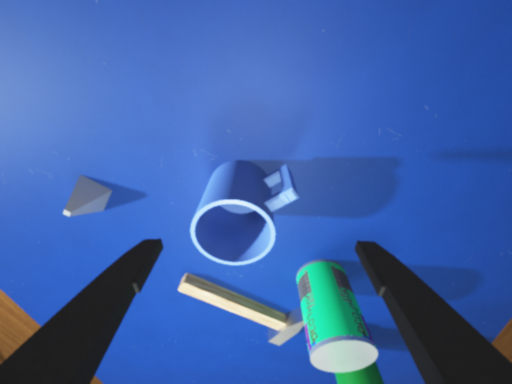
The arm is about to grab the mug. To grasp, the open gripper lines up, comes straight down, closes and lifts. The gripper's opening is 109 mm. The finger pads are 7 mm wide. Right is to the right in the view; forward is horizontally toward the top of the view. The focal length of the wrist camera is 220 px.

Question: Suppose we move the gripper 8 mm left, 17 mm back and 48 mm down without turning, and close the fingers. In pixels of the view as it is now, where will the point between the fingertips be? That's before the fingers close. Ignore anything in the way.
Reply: [248, 217]

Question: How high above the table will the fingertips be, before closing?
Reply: 91 mm

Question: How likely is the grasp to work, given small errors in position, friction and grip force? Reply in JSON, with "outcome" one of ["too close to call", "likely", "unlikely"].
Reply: {"outcome": "unlikely"}
